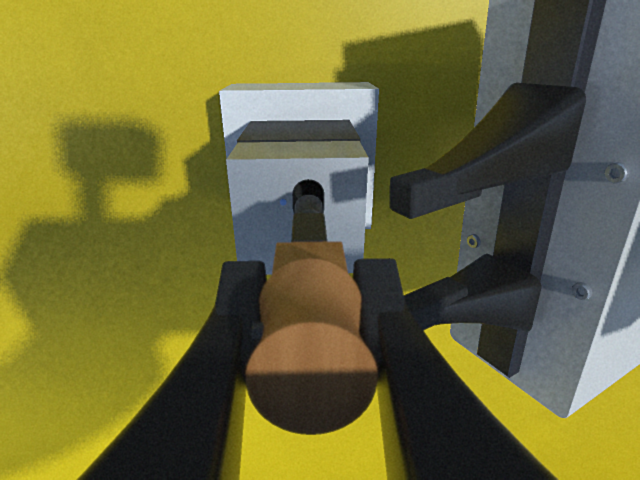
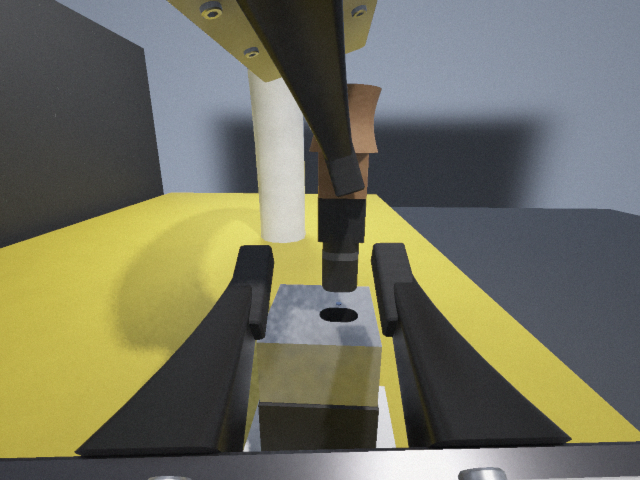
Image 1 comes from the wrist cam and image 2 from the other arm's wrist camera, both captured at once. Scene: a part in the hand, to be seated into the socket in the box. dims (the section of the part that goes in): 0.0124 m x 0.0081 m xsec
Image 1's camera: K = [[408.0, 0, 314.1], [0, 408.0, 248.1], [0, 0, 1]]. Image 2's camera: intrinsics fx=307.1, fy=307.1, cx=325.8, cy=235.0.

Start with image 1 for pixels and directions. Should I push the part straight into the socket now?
Yes. It's lined up and straight, so push it straight in.

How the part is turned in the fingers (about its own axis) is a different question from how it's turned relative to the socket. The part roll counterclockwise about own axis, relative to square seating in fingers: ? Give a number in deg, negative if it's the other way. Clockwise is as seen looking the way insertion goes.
0

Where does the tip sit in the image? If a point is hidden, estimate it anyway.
(308, 214)

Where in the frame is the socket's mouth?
(308, 201)

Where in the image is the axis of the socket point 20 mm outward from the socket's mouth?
(309, 228)

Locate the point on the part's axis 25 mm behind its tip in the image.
(309, 256)

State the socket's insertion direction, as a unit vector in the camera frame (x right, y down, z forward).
[-0.02, -0.45, 0.89]

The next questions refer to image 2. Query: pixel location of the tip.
(339, 287)

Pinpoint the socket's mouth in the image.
(338, 314)

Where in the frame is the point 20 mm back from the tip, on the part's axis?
(341, 232)

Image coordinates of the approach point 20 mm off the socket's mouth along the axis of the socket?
(340, 263)

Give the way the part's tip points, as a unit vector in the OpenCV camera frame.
[-0.01, 0.96, 0.29]

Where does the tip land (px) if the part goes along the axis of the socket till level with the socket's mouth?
(338, 314)

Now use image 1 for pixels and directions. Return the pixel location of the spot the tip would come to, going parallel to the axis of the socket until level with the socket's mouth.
(308, 201)

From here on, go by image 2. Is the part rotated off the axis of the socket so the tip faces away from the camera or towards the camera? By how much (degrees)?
0°
